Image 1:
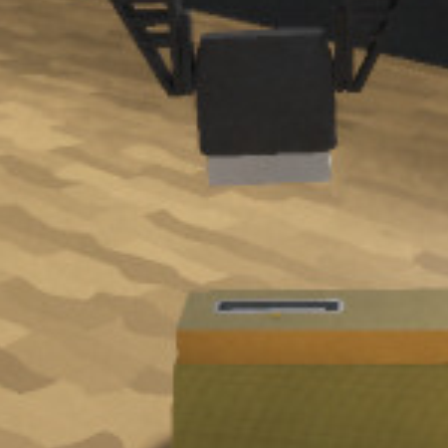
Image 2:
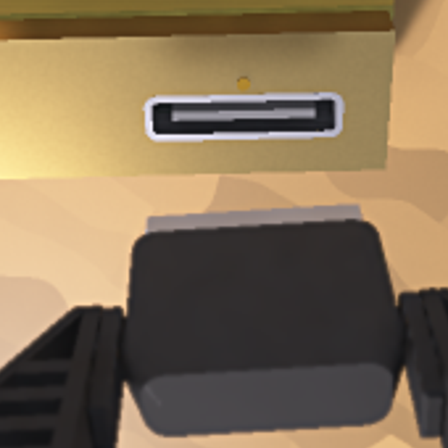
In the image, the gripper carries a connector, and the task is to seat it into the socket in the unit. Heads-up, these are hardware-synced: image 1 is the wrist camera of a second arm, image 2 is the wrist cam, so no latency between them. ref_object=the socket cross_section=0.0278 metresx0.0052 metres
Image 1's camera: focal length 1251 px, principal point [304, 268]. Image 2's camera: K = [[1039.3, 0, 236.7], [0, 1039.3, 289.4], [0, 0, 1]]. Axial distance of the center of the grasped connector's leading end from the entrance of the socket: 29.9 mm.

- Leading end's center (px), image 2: [253, 223]
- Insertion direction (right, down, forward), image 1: [0.03, 0.93, 0.38]
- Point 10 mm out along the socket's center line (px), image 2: [245, 147]
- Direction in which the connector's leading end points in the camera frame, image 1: [0.05, 0.94, 0.34]
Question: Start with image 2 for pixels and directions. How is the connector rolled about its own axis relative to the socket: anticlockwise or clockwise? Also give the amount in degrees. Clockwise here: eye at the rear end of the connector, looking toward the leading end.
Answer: Anticlockwise, 2 degrees
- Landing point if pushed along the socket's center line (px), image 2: [248, 120]
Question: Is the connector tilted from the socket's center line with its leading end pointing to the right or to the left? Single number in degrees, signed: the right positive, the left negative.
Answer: -1
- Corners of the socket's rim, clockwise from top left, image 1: [219, 302], [339, 301], [338, 310], [217, 311]
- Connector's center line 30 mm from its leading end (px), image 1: [262, 46]
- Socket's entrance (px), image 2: [244, 117]
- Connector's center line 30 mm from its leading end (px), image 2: [265, 382]
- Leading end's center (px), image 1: [270, 181]
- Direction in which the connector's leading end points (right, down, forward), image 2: [-0.03, -0.61, 0.80]
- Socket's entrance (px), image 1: [278, 306]
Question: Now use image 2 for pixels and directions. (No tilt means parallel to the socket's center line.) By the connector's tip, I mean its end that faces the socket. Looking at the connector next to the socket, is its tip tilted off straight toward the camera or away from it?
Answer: Its tip is tilted off toward the camera.
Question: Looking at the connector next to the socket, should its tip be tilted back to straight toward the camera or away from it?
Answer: Its tip should be tilted back away from the camera.
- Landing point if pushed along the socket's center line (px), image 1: [275, 305]
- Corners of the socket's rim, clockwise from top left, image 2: [150, 103], [336, 98], [335, 130], [153, 135]
